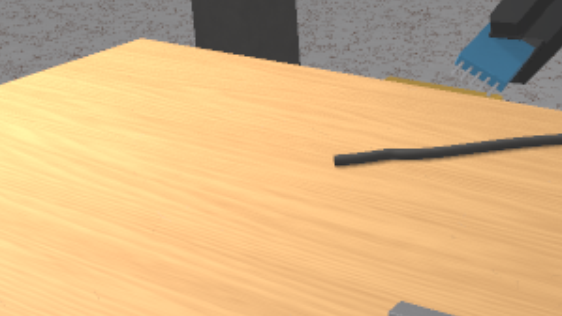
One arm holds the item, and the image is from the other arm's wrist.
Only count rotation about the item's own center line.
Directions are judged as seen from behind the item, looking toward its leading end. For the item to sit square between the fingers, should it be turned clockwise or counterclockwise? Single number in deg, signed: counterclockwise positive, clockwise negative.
-28
